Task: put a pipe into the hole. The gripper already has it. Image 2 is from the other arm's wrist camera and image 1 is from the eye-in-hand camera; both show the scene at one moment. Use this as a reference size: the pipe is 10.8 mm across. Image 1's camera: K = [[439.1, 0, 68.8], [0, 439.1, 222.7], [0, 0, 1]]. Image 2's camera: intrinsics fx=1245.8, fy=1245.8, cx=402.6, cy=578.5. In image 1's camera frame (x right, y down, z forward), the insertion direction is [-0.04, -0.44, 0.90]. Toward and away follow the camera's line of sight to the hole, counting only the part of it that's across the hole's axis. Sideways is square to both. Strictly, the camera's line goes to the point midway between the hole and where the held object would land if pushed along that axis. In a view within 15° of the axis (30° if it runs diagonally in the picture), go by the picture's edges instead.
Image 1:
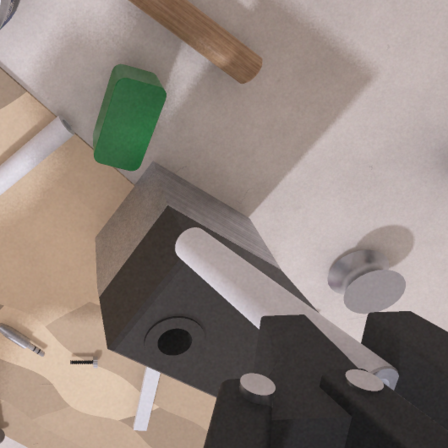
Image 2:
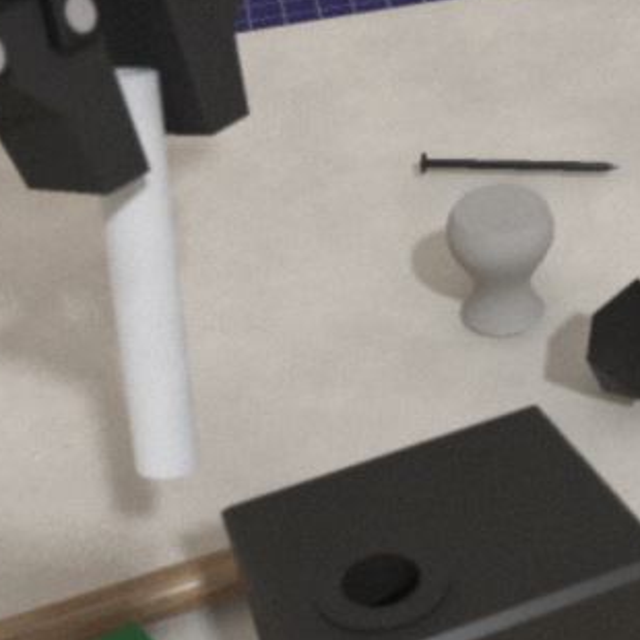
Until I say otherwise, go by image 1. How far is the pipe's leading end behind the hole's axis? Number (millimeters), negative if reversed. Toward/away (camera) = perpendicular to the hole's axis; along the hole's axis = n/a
-40

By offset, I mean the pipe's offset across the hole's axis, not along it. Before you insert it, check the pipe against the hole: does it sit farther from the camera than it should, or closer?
Closer

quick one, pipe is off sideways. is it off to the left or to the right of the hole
to the right
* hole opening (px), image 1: (174, 342)
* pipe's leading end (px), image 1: (191, 244)
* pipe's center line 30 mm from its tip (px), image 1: (256, 296)
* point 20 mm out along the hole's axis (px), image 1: (190, 385)
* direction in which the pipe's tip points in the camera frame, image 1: [-0.27, -0.38, 0.89]
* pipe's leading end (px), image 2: (168, 465)
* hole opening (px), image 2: (380, 580)
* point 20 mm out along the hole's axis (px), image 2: (360, 476)
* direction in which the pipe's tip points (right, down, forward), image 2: [0.02, 0.88, 0.48]
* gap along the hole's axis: 7 mm
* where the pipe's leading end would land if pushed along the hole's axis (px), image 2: (179, 500)
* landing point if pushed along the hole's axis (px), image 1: (184, 232)

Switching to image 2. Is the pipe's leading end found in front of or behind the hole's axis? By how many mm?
behind, 34 mm

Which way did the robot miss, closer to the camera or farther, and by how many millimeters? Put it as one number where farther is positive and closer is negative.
+34 mm
